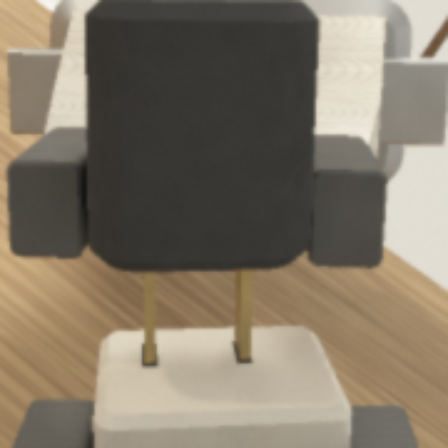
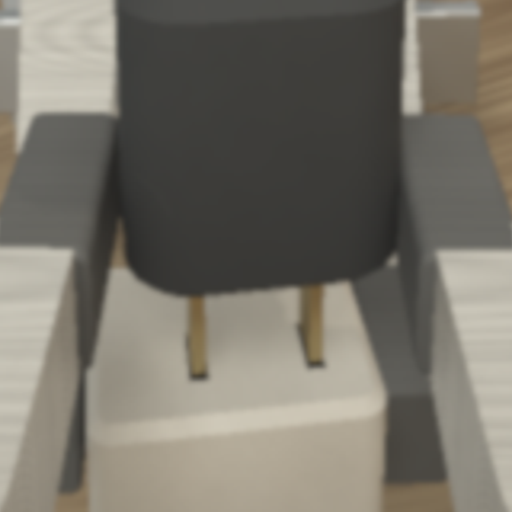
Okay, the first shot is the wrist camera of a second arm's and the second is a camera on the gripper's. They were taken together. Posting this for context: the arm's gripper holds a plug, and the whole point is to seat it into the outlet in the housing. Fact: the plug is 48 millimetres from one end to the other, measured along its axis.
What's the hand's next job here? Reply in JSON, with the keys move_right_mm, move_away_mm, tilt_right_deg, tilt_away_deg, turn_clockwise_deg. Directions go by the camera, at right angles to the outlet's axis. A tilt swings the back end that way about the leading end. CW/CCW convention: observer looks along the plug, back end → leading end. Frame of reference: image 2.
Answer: {"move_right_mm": 0.0, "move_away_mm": -0.1, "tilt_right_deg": 0, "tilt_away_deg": 0, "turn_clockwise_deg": 0}

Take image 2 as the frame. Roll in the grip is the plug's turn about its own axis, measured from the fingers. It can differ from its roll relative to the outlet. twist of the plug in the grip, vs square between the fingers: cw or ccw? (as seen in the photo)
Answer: ccw

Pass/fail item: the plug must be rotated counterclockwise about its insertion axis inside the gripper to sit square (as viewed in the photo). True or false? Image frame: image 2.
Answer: False
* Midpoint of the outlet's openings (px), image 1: [196, 353]
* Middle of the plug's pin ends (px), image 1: [196, 353]
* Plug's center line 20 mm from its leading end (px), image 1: [197, 213]
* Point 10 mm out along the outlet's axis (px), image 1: [197, 285]
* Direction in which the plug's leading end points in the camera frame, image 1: [-0.02, 0.97, 0.23]
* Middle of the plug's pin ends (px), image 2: [253, 348]
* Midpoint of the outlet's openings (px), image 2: [253, 350]
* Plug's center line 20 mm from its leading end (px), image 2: [253, 190]
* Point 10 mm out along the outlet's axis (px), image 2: [254, 273]
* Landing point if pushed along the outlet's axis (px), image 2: [253, 349]
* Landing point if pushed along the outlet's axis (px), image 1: [196, 354]

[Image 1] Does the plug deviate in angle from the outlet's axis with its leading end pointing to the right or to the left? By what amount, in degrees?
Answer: 0 degrees

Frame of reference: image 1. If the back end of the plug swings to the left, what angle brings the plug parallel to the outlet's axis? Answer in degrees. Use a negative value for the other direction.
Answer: 0
